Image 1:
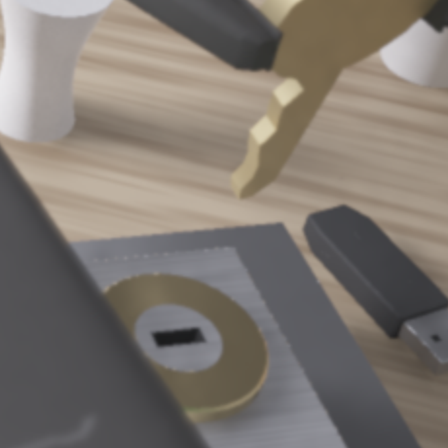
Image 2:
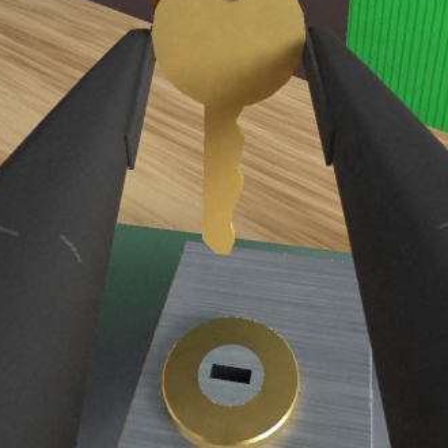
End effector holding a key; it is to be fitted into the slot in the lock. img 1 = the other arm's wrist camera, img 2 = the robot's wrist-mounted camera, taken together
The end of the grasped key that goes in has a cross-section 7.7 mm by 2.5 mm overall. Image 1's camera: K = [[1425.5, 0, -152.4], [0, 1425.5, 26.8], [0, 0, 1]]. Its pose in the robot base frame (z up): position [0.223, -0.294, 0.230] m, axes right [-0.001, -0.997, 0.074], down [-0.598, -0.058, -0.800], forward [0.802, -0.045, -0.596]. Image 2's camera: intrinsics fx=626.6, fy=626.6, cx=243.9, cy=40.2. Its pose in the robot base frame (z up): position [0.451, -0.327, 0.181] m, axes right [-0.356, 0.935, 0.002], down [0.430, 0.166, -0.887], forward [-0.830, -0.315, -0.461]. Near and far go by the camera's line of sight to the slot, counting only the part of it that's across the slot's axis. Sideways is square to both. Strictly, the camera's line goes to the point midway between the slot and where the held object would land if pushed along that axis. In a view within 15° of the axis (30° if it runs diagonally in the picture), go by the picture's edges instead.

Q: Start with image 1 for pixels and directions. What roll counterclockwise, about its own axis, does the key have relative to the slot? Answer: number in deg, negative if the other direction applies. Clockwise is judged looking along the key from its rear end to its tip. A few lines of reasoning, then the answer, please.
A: Across its tip, its midline runs from (237, 184) to (246, 198)
Matched to the slot, that would run from (238, 183) to (244, 198)
So it's rolled about 11° counterclockwise
Answer: 11
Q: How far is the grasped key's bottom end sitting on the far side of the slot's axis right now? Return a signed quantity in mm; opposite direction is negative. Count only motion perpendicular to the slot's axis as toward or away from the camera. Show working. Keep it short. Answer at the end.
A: Image 1: tip at (241, 191), slot at (178, 337)
Image 2: tip at (222, 250), slot at (230, 373)
Let g be the gap along the axis, d the offset away from image 1's camera, and s the offset to the right in image 1
s ≈ 2.2 mm
In image 1 it looks 22.7 mm out along the axis: 0.7 g + 0.72 d = 22.7
In image 2 it looks 20.3 mm out along the axis: 0.57 g - 0.57 d + 0.6 s = 20.3
Solving: g = 32.9 mm, d = -0.4 mm
Answer: -0.4
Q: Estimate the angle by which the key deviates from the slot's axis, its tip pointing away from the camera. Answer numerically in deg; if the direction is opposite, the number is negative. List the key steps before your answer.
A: If it were straight, the key would be seen about 50° from end-on
It's seen about 40° from end-on
Its rear end leans 50 - 40 = 10° towards the camera, so its tip points away from the camera
Answer: 10
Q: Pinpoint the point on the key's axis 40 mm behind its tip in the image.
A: (348, 8)
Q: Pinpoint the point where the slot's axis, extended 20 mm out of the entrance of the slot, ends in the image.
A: (206, 248)
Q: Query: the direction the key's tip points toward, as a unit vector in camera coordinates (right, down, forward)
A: [-0.12, 0.65, 0.75]
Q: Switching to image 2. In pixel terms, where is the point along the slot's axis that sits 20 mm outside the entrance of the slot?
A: (230, 307)
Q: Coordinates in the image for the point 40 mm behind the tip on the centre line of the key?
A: (228, 42)
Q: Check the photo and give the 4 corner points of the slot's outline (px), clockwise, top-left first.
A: (212, 363), (252, 370), (249, 384), (209, 378)
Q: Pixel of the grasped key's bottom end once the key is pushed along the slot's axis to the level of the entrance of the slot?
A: (225, 365)
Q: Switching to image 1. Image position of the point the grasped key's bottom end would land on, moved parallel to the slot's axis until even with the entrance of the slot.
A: (191, 344)
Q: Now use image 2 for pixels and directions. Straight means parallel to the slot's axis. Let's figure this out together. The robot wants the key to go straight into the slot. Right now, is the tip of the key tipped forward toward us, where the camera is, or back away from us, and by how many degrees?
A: Forward toward us, 13 degrees.
